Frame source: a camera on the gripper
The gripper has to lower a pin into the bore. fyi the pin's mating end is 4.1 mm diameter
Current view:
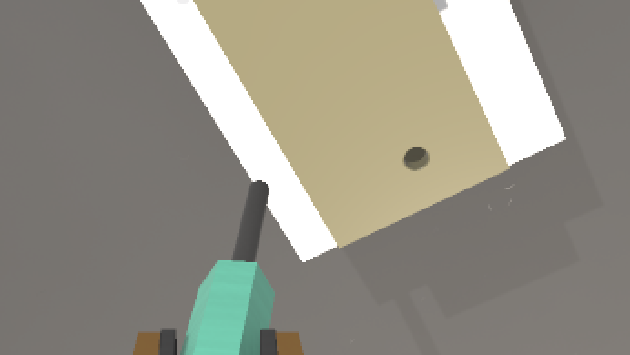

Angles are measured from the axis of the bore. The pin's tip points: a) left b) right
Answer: b

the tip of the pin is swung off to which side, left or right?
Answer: right

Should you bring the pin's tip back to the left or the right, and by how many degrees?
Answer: The left, 6.2°

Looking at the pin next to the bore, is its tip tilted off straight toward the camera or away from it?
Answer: Its tip is tilted off away from the camera.

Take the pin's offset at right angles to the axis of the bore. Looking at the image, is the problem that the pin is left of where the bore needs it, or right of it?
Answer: It's left of it.

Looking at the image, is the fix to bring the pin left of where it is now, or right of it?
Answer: The fix is to bring it right.
